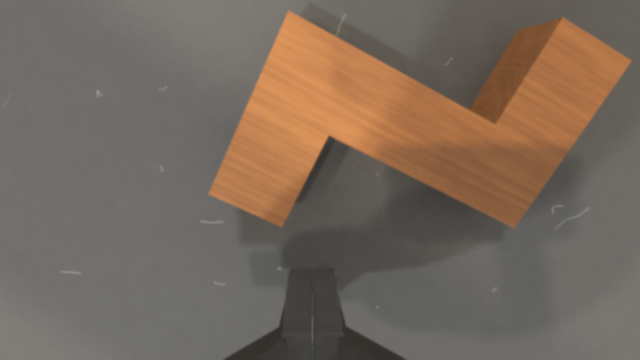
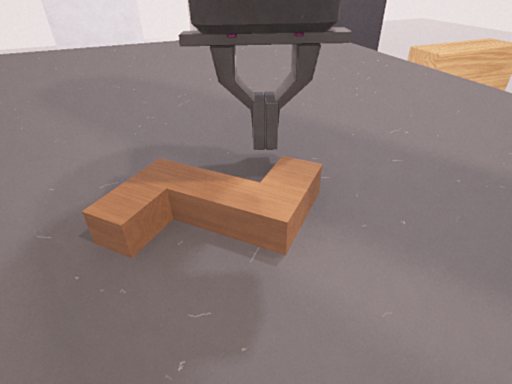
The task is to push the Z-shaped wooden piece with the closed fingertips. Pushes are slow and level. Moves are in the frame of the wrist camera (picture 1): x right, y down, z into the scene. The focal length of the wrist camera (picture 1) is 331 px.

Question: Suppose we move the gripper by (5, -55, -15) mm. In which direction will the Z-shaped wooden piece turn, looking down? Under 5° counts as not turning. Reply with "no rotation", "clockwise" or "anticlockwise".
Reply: clockwise

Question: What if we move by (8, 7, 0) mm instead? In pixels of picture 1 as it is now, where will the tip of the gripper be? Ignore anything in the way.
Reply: (337, 318)

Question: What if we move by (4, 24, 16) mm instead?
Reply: (323, 344)

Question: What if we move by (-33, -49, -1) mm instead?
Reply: (210, 149)
